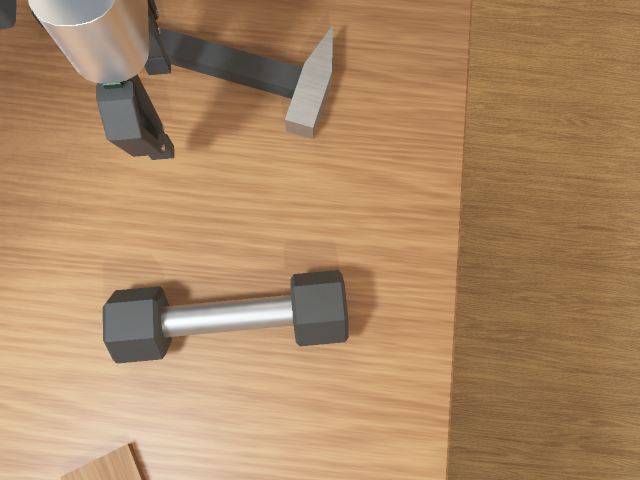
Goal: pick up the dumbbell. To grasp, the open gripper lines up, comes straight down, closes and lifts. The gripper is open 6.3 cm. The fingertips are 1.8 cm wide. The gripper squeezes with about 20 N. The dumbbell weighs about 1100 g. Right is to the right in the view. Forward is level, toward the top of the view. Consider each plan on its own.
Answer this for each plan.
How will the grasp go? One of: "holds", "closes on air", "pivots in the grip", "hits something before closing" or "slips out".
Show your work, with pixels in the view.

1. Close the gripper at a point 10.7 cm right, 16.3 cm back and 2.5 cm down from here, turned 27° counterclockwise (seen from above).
Open fingertips: (273, 284) and (316, 352)
Their height above the table: 2.6 cm
Way in: clear.
The fingers overlap it by 2.3 cm from their tips.
They meet a corner or a slope.
That's too steep for friction to hold.
Answer: slips out

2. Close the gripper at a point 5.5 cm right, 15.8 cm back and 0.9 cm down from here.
Open fingertips: (221, 268) and (226, 351)
Their height above the table: 4.2 cm
Way in: clear.
Between the pads: nothing. They close 0.5 cm short of it.
Answer: closes on air
